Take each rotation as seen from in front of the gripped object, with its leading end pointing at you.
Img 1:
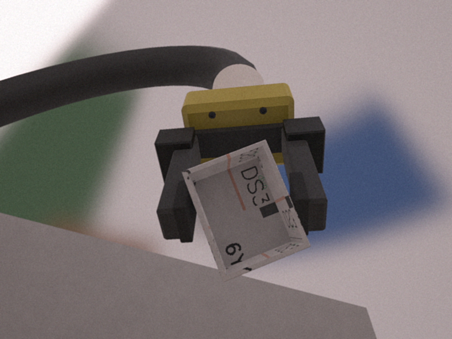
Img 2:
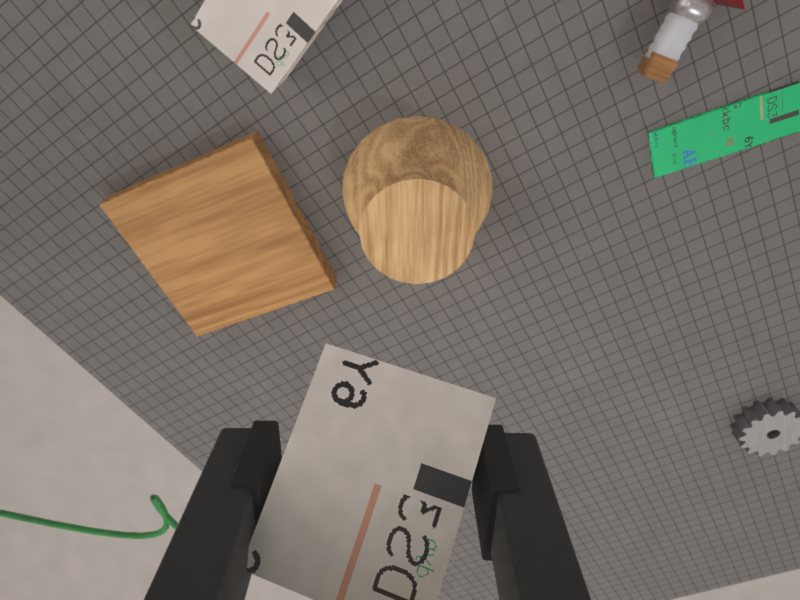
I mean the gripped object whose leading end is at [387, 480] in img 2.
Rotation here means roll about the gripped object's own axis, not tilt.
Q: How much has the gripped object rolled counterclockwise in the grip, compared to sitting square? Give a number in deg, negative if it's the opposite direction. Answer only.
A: 18
